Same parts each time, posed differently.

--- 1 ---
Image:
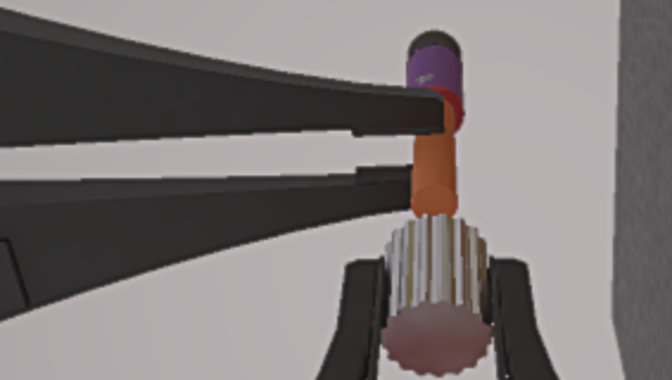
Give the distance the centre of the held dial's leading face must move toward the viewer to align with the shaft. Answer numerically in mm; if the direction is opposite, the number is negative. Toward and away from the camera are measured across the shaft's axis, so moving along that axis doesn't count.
-4
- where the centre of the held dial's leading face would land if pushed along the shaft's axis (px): [436, 186]
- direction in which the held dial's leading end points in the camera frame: [-0.03, -0.67, 0.75]

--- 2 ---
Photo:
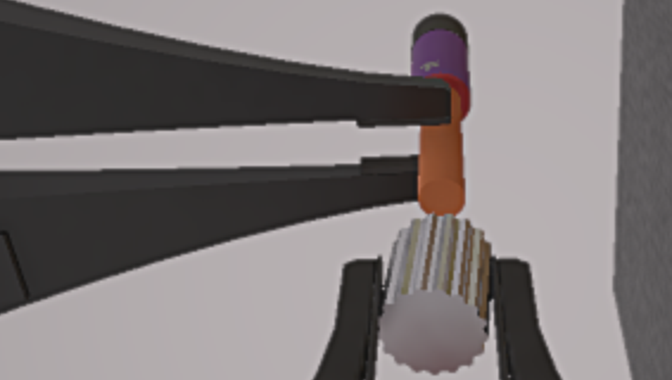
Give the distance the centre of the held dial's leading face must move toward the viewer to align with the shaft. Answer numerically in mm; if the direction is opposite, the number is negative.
-1
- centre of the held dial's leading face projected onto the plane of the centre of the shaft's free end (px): [441, 193]
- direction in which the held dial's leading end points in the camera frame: [0.05, -0.59, 0.81]

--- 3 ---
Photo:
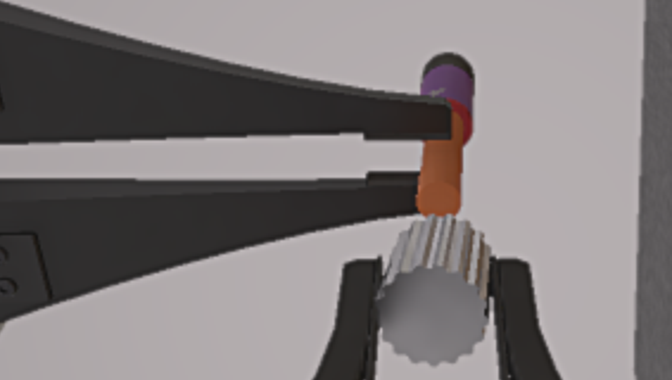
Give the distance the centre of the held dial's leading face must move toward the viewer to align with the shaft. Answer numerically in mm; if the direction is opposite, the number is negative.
-4
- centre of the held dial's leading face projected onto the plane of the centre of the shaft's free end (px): [447, 185]
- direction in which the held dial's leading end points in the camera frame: [0.05, -0.42, 0.91]

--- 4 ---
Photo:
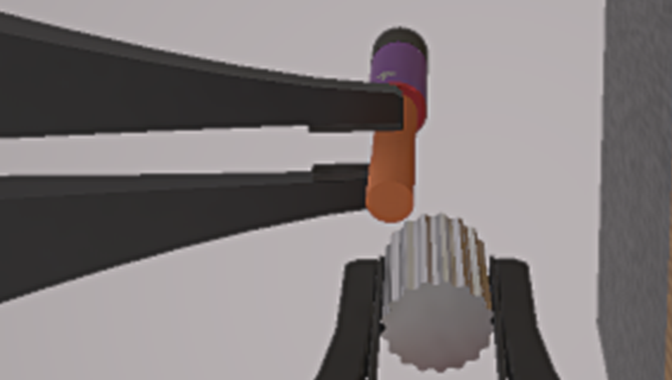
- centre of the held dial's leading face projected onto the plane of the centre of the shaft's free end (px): [434, 202]
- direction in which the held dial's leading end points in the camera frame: [-0.06, -0.54, 0.84]

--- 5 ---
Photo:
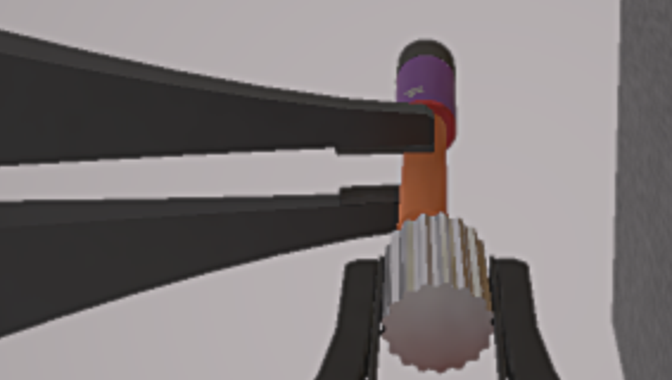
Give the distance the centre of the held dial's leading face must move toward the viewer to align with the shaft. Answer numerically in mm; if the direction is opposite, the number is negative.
-1
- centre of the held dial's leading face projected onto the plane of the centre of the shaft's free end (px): [435, 227]
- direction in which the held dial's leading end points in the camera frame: [-0.06, -0.55, 0.83]

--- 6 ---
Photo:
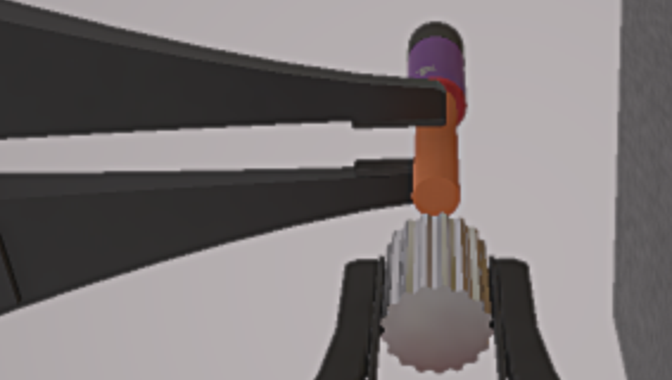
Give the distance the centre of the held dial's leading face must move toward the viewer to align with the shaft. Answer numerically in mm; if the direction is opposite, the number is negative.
0
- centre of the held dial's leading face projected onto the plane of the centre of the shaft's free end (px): [436, 198]
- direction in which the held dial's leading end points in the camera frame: [-0.04, -0.57, 0.82]

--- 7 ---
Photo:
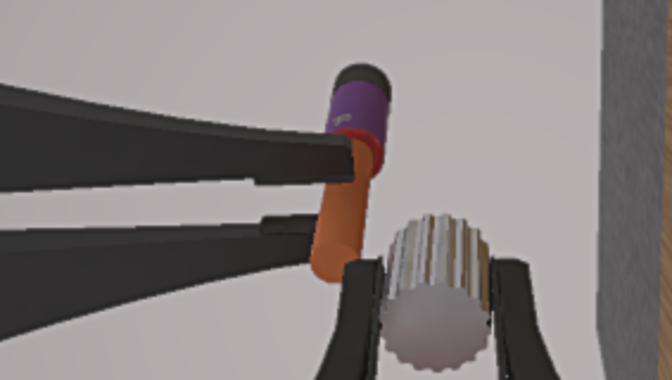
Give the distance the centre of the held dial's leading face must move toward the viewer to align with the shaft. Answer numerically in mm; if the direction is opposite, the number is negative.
-7
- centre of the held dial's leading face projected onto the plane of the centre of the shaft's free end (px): [439, 236]
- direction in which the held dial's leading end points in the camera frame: [0.00, -0.54, 0.84]
